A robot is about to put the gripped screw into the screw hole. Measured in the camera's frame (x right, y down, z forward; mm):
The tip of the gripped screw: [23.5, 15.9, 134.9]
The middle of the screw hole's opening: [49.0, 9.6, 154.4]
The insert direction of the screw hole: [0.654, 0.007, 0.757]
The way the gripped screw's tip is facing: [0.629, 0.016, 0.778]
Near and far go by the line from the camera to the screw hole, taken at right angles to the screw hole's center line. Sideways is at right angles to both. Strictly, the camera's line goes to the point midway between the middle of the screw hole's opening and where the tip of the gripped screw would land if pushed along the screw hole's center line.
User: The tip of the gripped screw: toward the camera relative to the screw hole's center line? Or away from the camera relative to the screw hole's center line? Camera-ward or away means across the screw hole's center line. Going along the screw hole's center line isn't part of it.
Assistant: Away
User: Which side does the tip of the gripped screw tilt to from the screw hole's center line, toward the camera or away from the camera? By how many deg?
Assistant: Away, 2°
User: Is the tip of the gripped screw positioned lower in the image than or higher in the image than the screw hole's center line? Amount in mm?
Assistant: Lower, 5.3 mm
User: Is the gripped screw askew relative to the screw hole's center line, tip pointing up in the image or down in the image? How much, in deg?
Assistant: 0°
